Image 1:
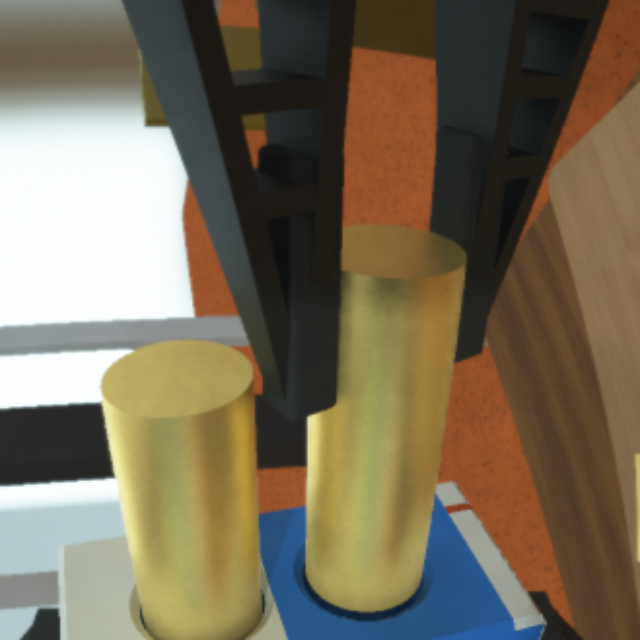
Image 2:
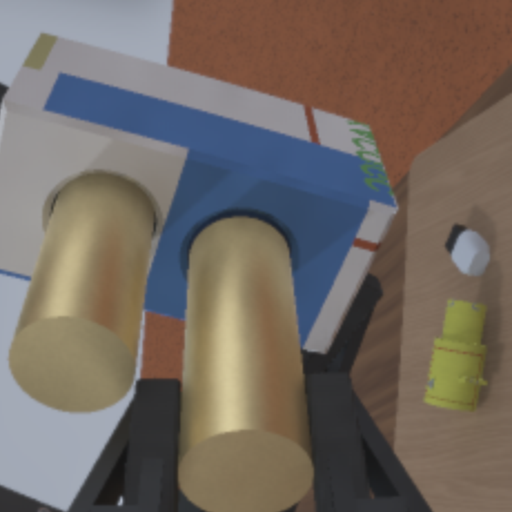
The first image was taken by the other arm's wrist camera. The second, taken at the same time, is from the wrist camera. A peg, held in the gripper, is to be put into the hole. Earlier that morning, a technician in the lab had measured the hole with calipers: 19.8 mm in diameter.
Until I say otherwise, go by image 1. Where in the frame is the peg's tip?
(363, 568)
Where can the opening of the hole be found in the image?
(363, 568)
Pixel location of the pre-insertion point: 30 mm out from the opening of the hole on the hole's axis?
(377, 410)
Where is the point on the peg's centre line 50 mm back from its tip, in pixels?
(387, 272)
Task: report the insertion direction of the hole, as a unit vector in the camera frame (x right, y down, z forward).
[0.00, 0.78, 0.63]
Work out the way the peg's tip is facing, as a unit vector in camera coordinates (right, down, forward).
[0.00, 0.78, 0.63]
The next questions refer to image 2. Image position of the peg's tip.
(239, 259)
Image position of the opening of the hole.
(239, 259)
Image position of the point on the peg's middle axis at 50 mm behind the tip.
(245, 460)
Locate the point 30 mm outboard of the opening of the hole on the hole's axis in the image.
(242, 366)
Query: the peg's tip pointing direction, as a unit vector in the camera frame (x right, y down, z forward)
[0.01, -0.56, 0.83]
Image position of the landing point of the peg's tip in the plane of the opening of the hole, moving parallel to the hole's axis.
(239, 259)
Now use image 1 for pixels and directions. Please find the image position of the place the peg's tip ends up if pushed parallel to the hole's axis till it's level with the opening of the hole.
(363, 568)
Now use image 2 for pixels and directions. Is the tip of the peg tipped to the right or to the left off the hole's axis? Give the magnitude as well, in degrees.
0°
